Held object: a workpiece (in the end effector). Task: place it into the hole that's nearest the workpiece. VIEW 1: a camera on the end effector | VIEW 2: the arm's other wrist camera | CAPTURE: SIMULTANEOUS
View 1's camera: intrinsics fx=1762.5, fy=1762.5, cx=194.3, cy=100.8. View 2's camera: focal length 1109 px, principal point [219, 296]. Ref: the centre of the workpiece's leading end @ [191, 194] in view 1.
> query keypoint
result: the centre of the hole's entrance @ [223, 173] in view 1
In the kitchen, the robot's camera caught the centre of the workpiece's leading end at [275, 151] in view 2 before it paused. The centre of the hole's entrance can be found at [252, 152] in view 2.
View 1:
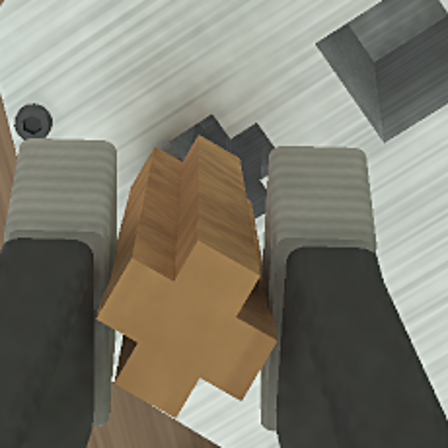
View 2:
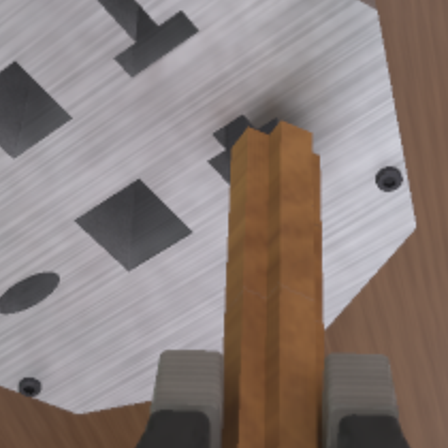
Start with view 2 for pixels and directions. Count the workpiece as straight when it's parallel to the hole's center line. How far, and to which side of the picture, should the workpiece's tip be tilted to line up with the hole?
4° to the left

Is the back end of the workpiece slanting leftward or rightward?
It slants leftward.

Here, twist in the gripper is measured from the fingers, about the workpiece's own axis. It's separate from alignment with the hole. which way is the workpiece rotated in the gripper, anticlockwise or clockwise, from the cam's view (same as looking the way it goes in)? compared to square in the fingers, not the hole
clockwise

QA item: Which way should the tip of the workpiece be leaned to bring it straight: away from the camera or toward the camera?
The tip should be leaned 12° away from the camera.

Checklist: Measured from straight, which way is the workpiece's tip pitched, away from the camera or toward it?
The tip is pitched 12° toward the camera.

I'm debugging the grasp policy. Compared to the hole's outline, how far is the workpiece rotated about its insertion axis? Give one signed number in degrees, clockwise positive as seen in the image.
-25°

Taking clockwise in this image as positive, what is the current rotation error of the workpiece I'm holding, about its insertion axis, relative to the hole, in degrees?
-25°

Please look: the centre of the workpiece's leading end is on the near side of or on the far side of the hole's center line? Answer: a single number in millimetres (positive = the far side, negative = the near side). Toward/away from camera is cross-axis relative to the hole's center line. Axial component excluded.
-2

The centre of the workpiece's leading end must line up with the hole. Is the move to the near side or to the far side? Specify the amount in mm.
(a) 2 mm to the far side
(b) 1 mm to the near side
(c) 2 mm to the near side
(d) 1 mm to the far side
a
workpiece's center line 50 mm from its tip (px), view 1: [189, 260]
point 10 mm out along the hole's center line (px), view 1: [220, 198]
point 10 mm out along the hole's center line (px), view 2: [254, 182]
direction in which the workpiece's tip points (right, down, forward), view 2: [0.04, -0.81, 0.58]
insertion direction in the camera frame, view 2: [-0.01, -0.67, 0.74]
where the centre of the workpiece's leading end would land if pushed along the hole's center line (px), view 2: [275, 142]
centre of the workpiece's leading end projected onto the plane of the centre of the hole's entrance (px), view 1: [192, 186]

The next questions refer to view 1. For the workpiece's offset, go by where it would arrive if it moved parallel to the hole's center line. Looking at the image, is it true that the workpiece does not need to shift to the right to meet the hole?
No

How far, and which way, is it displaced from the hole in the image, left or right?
4 mm left
